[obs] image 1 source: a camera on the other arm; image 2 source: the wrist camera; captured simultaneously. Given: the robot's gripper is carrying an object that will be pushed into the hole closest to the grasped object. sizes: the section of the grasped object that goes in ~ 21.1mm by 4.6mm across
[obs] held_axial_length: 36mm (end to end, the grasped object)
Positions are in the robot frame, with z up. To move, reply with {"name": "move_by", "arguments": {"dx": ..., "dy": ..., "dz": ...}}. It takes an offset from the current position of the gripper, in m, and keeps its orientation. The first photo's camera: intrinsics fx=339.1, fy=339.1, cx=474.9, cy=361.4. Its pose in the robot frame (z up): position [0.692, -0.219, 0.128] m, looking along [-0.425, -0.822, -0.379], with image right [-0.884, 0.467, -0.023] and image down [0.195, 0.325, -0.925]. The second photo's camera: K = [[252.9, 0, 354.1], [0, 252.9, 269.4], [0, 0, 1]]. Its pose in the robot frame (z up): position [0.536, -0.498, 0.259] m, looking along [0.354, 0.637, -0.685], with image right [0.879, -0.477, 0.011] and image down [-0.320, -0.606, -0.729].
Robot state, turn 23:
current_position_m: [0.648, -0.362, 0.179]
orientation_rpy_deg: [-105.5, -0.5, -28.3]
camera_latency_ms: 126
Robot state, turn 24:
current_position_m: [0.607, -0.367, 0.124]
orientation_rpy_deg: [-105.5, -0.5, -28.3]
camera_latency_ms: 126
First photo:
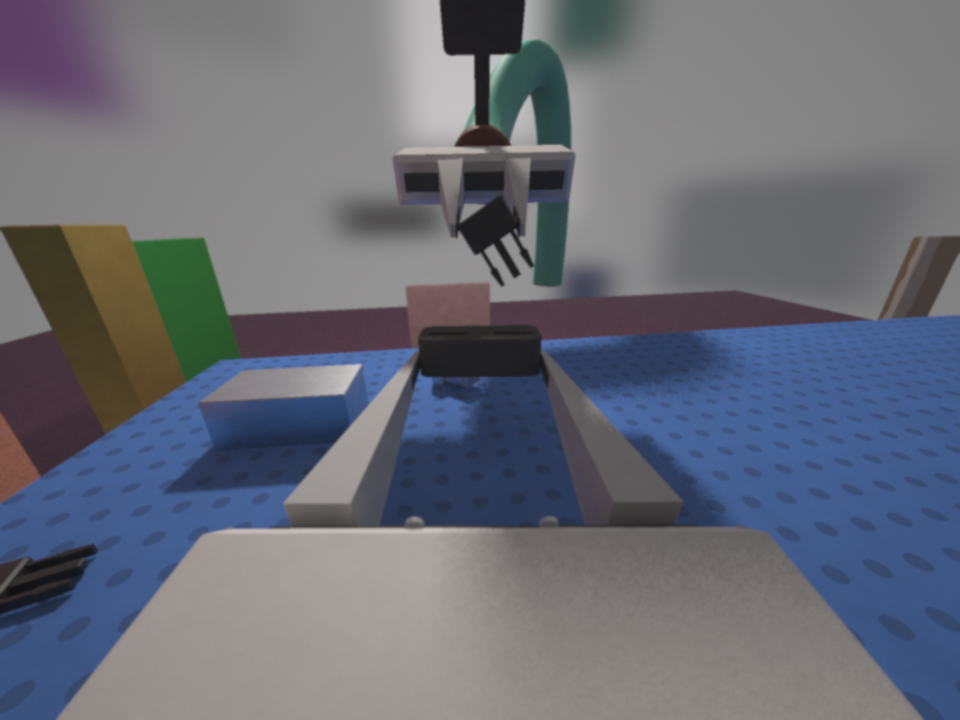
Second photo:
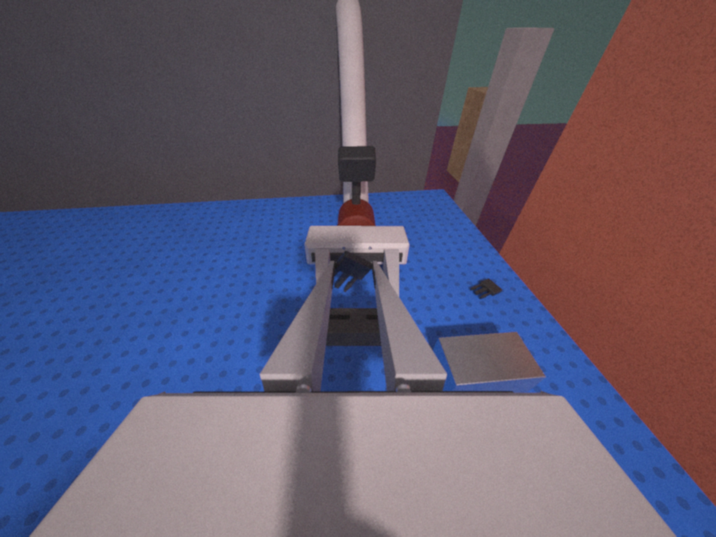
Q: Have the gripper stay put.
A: {"name": "move_by", "arguments": {"dx": 0.000, "dy": 0.000, "dz": 0.000}}
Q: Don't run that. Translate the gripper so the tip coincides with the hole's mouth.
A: {"name": "move_by", "arguments": {"dx": -0.003, "dy": -0.007, "dz": -0.032}}
